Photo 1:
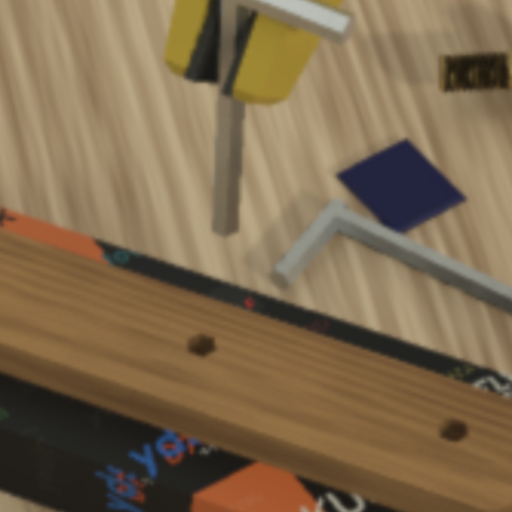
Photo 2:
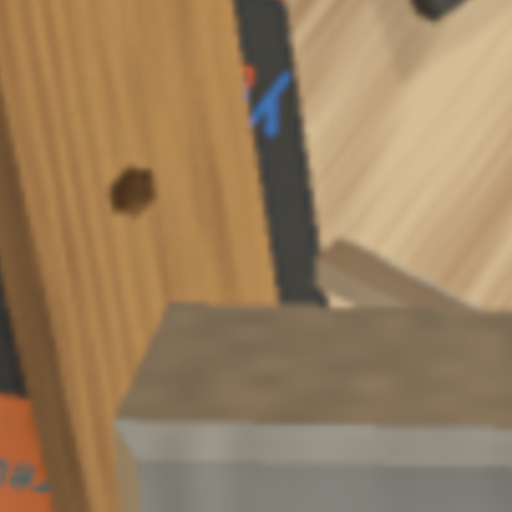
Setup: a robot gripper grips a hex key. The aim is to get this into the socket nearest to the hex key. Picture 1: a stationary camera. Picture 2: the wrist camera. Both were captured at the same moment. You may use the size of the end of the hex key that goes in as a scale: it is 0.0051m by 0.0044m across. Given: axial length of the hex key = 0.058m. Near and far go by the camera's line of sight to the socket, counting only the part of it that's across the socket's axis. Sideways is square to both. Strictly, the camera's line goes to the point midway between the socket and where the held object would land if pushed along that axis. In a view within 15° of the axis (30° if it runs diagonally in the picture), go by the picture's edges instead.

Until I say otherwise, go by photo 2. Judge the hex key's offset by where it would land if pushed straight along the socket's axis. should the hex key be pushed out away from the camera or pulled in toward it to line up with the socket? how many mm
pushed out away from the camera, 3 mm
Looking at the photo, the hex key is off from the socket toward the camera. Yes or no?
Yes
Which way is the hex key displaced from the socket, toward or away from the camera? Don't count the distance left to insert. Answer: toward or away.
toward
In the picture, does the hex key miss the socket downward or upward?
It misses upward in the picture.
